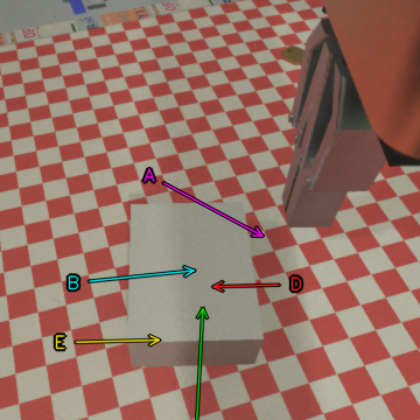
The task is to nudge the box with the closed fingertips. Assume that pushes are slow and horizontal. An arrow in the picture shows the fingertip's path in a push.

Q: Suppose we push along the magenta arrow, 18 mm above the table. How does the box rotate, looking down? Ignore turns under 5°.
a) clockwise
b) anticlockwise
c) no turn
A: a
